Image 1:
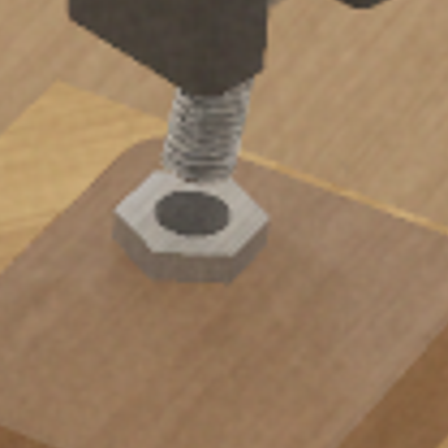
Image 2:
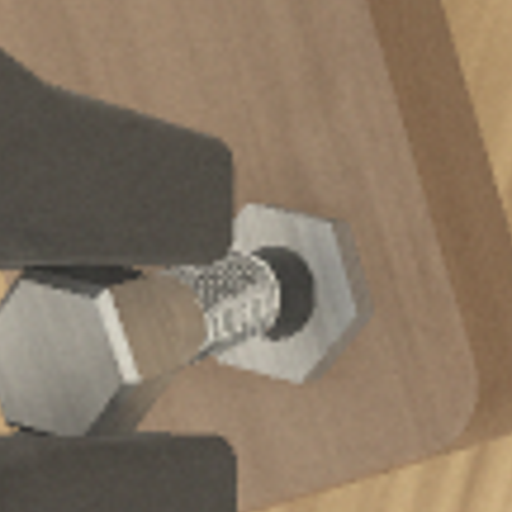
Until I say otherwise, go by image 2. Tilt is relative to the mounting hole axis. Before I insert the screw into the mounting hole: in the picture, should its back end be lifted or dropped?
Lifted
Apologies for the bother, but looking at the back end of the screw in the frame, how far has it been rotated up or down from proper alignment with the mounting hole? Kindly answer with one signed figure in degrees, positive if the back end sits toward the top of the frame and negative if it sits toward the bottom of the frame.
-7.4°
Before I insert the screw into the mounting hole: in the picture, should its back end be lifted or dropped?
Lifted
